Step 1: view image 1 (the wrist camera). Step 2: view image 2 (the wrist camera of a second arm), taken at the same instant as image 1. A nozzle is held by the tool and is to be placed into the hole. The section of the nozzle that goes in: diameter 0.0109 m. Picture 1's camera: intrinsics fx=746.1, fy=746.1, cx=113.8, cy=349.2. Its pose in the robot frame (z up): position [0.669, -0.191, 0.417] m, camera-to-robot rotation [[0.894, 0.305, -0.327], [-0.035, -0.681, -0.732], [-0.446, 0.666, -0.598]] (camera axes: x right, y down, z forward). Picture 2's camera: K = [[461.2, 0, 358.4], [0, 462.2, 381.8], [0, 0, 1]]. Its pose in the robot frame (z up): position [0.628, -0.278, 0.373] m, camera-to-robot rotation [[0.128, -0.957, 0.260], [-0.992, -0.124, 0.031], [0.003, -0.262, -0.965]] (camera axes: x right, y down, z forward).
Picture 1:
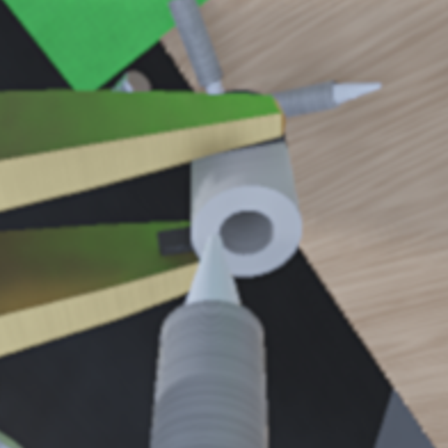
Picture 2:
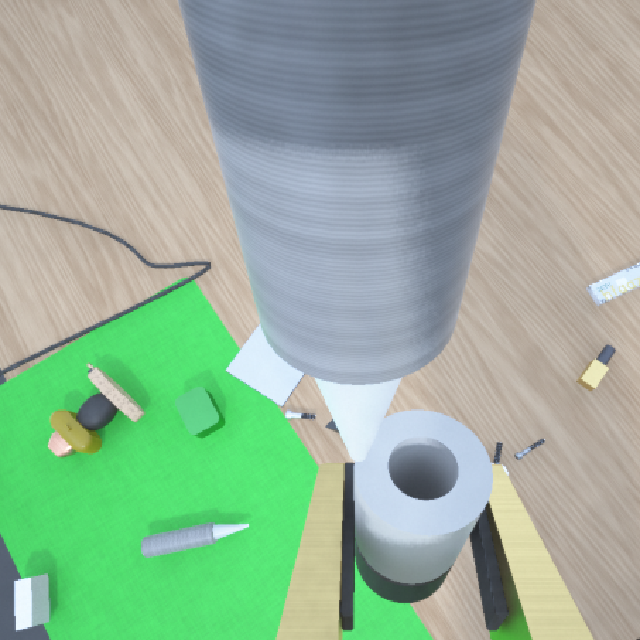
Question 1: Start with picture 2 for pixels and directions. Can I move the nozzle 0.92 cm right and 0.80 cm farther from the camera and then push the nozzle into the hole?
No. Tilt the nozzle's back end 2° farther from the camera, pivoting on its tip. Then make that move, and slide it straight in.
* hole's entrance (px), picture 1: (246, 233)
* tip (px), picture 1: (214, 239)
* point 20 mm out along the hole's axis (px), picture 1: (252, 296)
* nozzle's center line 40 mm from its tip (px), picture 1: (210, 404)
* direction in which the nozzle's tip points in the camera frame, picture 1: [0.11, -0.70, 0.71]
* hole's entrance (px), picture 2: (423, 466)
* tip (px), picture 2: (358, 453)
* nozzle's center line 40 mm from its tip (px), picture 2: (357, 123)
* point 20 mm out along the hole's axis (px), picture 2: (441, 392)
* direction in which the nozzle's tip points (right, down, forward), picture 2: [0.00, 0.58, 0.81]
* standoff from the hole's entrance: 1.55 cm
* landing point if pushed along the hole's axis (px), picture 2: (358, 503)
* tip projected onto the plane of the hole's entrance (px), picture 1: (212, 192)
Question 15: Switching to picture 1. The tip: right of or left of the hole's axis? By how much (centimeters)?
left, 0.61 cm
